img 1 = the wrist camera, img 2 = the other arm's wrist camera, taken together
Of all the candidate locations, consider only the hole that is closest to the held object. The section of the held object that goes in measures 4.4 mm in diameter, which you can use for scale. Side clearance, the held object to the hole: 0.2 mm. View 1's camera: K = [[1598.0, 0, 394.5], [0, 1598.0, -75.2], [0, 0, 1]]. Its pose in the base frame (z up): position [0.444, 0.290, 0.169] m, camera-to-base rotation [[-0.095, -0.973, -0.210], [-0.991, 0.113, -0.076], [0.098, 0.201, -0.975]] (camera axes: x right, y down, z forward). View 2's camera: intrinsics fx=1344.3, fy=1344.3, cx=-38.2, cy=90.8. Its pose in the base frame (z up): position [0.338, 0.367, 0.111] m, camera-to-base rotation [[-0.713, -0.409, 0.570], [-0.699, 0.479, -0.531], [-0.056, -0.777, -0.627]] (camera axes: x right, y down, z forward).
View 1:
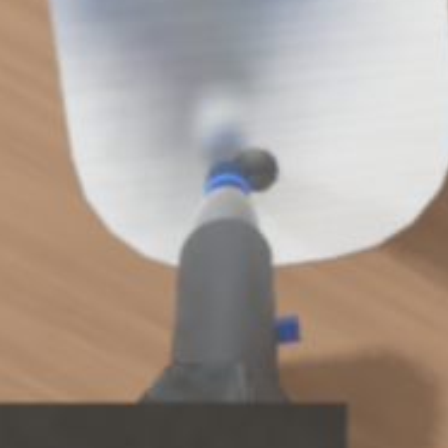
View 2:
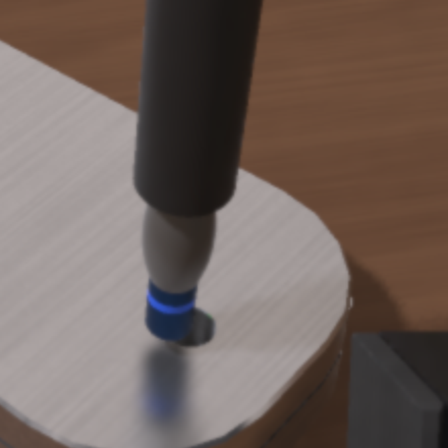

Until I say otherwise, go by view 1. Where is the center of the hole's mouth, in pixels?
[255, 170]

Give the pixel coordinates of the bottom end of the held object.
[227, 179]

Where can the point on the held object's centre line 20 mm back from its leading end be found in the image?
[225, 268]

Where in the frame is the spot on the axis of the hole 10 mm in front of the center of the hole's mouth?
[256, 207]

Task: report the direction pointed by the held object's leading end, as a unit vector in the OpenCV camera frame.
[-0.09, -0.24, 0.97]

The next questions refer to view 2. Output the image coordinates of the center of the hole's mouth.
[189, 326]

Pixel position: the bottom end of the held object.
[168, 323]

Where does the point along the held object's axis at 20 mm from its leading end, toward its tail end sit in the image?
[185, 169]

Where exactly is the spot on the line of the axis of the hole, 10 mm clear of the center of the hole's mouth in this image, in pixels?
[194, 252]

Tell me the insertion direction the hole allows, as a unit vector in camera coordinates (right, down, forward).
[0.06, 0.78, 0.63]

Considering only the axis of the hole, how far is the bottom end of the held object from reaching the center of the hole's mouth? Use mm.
2.6 mm

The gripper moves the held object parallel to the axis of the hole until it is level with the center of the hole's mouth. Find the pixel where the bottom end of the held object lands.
[167, 341]

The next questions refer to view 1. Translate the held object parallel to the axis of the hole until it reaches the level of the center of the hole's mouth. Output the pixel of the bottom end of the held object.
[227, 170]

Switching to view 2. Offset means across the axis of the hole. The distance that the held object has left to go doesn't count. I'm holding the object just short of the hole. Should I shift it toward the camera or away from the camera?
I should shift it away from the camera.

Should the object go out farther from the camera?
Yes

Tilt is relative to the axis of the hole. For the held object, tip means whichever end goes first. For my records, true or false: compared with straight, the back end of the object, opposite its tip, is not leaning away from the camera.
True

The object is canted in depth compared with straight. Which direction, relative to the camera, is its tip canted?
Away from the camera

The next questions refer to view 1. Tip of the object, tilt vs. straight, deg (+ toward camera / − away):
3°

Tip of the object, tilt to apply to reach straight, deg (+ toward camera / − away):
-3°
